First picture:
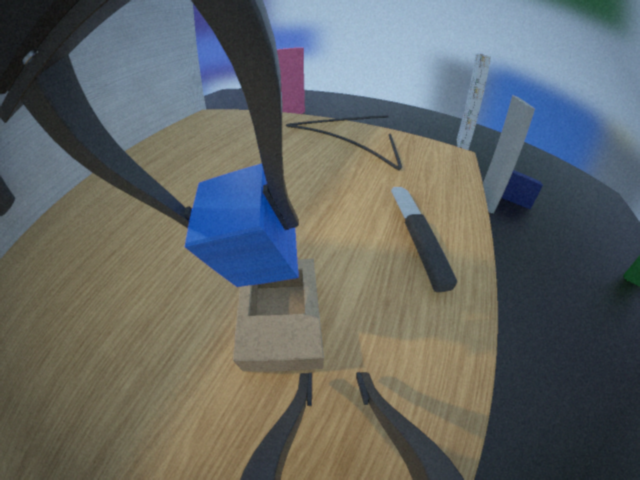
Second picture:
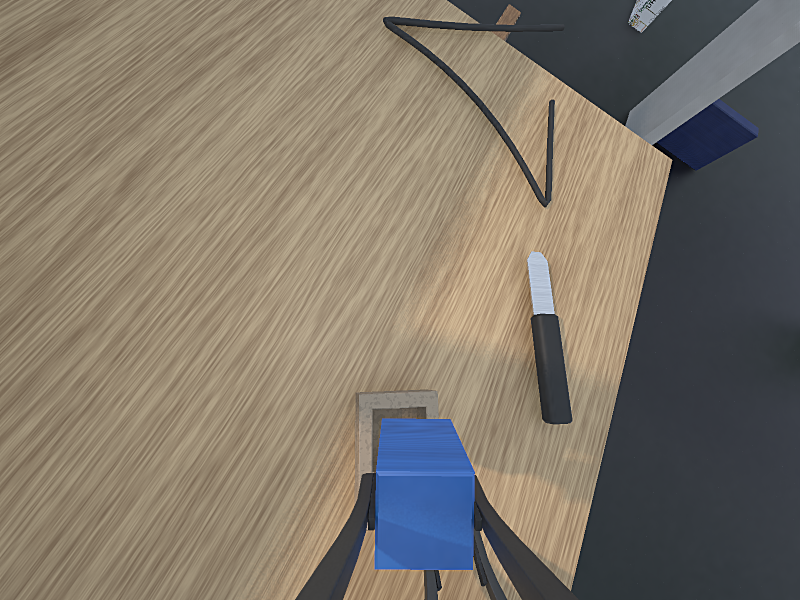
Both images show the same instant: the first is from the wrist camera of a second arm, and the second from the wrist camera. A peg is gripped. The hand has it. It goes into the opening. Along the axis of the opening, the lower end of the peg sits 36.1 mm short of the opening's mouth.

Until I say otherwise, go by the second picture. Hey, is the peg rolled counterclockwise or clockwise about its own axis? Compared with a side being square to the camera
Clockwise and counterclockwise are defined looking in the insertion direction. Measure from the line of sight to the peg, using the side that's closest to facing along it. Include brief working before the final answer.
Across its leading end, its midline runs from (383, 451) to (447, 452)
Square to the camera, that would run from (383, 456) to (447, 447)
So it's rolled about 8° clockwise
Answer: Clockwise
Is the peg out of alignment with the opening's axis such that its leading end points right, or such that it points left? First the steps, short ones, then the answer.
Leading end at (415, 451)
30 mm back along its center line: (420, 489)
If it were straight, that would be at (436, 469)
The difference has a component of 15.1 px left
At about 2.3 px/mm, that's 15.1 / 2.3 = 6.6 mm
Its tail end leans asin(6.6 / 30) = 13° that way, so its leading end points right
Answer: Right
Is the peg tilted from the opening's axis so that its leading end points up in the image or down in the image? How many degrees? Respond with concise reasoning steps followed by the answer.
Leading end at (415, 451)
30 mm back along its center line: (420, 489)
If it were straight, that would be at (436, 469)
The difference has a component of 20.0 px down in the image
At about 2.7 px/mm, that's 20.0 / 2.7 = 7.4 mm
Its tail end leans asin(7.4 / 30) = 14° that way, so its leading end points up in the image
Answer: 14 degrees up
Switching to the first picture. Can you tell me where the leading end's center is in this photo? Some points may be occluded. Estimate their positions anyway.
(267, 254)
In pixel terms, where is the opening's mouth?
(277, 291)
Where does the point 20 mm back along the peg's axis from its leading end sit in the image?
(252, 236)
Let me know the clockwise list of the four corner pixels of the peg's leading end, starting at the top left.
(242, 235), (293, 224), (297, 277), (239, 285)
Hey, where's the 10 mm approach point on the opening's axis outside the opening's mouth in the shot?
(275, 282)
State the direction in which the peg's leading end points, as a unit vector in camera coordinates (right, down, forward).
[0.20, 0.49, 0.85]
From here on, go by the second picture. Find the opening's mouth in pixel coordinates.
(400, 438)
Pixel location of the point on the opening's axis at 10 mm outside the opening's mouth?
(404, 441)
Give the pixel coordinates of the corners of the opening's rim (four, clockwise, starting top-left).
(372, 409), (426, 406), (428, 466), (372, 472)
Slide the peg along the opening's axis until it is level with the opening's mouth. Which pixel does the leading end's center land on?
(398, 438)
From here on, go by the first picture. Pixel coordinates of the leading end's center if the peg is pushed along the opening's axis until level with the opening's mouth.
(275, 290)
